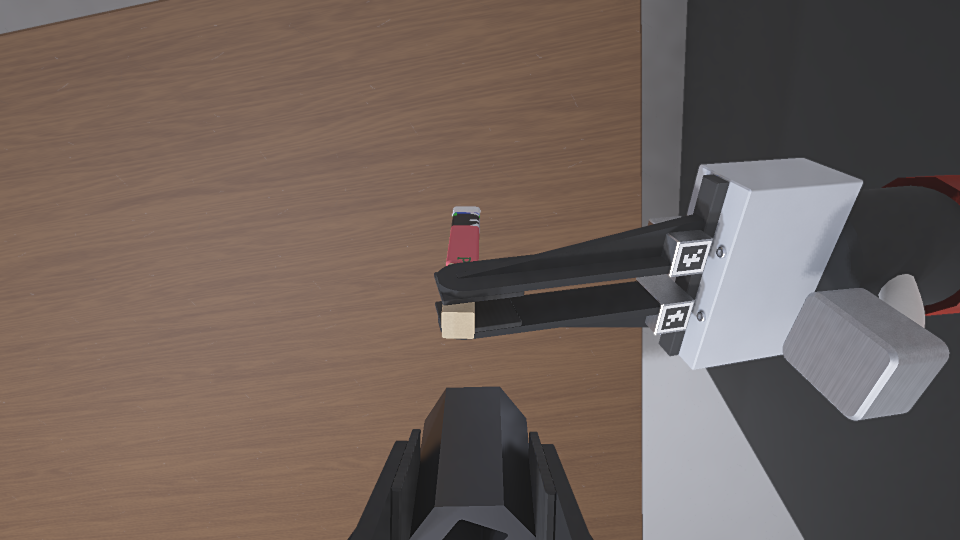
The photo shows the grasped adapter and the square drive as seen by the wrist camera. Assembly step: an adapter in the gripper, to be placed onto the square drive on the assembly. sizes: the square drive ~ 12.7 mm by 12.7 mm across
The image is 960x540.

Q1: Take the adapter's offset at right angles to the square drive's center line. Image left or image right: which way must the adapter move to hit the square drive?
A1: Image left

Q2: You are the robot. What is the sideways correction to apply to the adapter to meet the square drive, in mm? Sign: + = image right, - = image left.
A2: -7.6 mm

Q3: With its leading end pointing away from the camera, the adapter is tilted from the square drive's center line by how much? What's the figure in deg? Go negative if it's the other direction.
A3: 0

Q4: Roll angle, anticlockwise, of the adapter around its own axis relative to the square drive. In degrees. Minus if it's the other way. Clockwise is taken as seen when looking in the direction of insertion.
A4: -26

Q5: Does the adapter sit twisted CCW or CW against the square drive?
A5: It sits twisted 26° CW.

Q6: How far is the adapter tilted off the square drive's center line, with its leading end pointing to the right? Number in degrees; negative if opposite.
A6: 0

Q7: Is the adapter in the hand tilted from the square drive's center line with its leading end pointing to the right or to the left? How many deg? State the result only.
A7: 0°

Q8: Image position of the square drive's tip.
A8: [458, 325]

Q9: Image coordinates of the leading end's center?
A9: [475, 418]

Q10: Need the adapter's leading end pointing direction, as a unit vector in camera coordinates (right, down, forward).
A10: [0.01, -0.51, 0.86]

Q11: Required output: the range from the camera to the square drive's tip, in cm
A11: 18.7 cm

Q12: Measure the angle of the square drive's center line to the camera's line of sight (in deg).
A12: 37°

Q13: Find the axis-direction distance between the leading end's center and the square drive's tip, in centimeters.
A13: 4.57 cm

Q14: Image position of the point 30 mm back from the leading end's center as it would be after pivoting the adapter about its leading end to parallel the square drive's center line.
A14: [473, 510]

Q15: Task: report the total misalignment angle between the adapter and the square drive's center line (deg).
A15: 0°
